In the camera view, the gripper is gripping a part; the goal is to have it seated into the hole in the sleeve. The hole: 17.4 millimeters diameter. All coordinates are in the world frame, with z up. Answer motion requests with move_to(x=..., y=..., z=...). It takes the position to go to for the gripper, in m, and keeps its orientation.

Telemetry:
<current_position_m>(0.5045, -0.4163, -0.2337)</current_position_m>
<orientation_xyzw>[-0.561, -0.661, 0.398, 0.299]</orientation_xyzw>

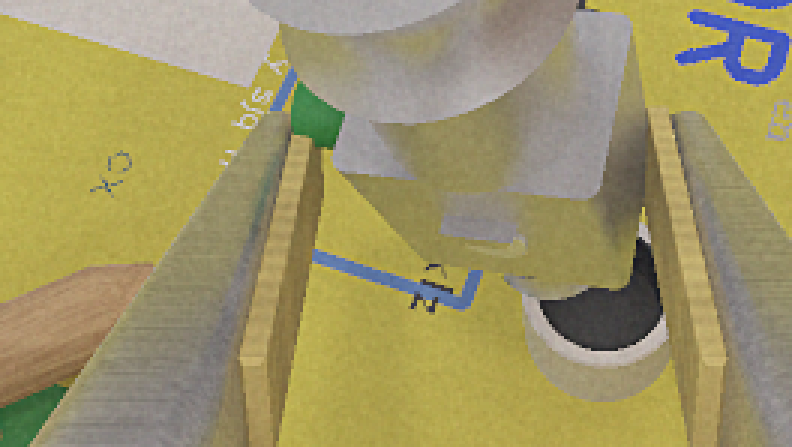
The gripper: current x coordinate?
0.5045
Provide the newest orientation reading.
[-0.561, -0.661, 0.398, 0.299]
